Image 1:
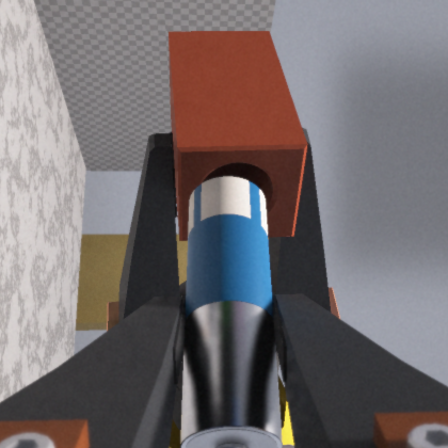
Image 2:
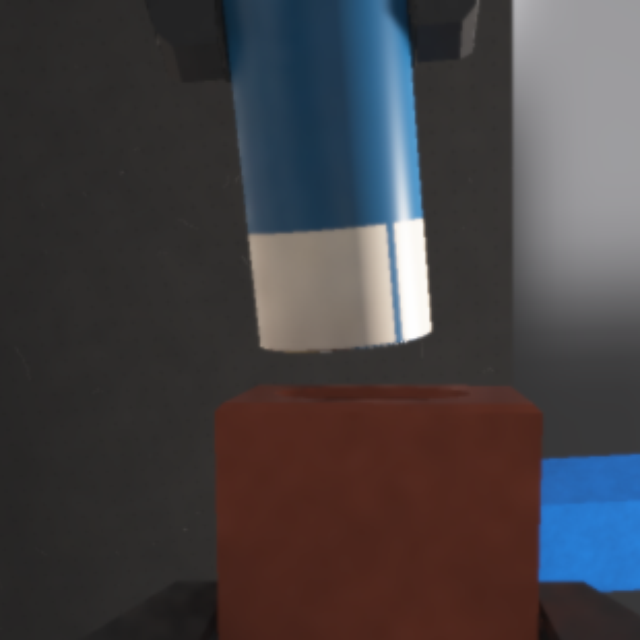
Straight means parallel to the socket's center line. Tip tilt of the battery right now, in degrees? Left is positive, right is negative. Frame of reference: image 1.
-6°
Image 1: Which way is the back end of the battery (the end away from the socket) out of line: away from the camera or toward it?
Away from the camera
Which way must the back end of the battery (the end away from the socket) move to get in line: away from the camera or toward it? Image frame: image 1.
Toward it
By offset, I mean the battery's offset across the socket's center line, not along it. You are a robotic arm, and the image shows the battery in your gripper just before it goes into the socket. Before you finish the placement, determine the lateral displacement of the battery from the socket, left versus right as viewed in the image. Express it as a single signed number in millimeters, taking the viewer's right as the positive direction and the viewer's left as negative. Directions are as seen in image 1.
-3 mm
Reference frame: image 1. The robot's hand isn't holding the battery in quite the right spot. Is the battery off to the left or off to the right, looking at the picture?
It's off to the left.
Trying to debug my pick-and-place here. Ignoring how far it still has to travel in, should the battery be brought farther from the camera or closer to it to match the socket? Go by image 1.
Farther
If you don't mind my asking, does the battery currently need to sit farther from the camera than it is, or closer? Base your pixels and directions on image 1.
farther
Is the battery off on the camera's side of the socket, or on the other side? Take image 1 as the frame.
the camera's side
